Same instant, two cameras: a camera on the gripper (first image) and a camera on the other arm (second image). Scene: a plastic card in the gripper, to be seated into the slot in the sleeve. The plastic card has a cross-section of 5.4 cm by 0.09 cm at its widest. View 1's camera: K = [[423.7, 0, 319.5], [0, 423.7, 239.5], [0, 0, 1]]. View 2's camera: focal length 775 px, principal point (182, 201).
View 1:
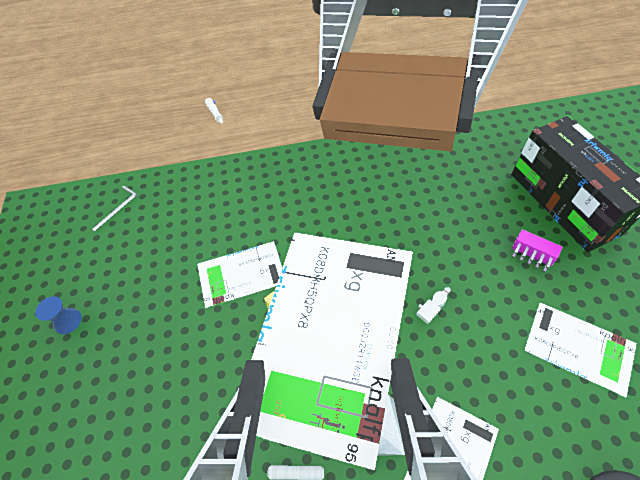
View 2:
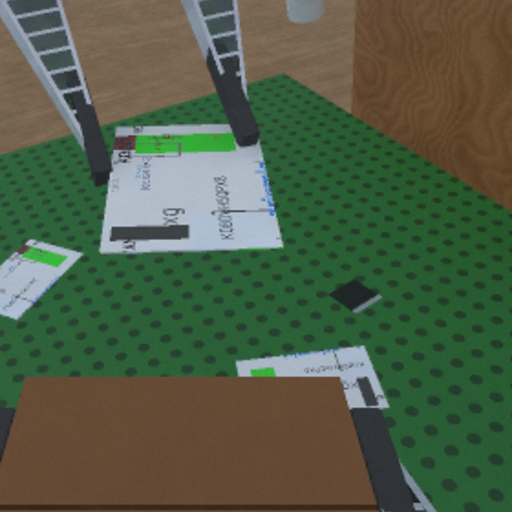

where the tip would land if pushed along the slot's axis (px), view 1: (380, 130)
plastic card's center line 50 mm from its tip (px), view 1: (324, 349)
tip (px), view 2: (191, 250)
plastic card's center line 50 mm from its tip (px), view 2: (187, 169)
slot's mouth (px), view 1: (385, 135)
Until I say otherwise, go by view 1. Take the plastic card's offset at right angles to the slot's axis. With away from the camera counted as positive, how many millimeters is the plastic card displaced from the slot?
-2.7 mm
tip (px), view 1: (351, 242)
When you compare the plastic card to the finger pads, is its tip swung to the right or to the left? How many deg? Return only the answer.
right, 15 degrees
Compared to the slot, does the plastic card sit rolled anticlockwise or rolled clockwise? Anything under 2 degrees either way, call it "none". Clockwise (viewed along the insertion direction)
none
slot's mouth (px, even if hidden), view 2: (182, 404)
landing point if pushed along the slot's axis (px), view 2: (194, 392)
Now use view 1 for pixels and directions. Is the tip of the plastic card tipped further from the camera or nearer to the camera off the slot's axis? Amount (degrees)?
further, 5 degrees
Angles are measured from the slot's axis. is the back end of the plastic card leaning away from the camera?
no
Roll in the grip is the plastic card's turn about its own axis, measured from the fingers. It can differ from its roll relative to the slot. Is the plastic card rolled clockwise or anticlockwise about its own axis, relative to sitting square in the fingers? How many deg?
anticlockwise, 6 degrees
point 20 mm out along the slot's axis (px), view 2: (182, 350)
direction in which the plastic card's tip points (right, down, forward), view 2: [0.02, 0.51, -0.86]
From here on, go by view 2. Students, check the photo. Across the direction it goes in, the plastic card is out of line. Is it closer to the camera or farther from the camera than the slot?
Closer
